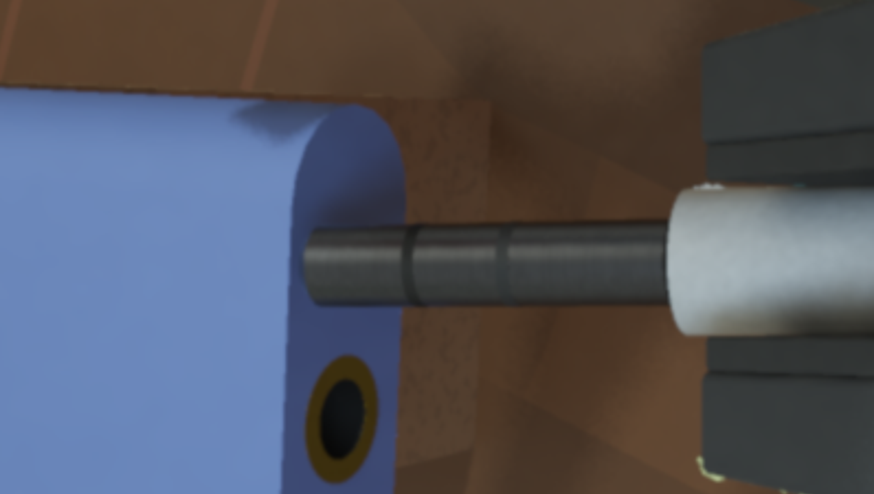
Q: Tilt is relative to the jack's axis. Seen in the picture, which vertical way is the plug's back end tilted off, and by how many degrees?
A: Up, 6°
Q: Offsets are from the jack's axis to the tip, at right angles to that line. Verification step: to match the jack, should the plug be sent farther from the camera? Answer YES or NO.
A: YES
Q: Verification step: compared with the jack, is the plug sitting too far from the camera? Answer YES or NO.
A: NO
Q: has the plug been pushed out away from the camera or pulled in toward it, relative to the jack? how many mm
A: pulled in toward the camera, 12 mm
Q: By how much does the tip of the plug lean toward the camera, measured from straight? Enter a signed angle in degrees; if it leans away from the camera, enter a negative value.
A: 8°
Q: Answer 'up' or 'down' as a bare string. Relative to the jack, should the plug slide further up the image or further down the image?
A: down
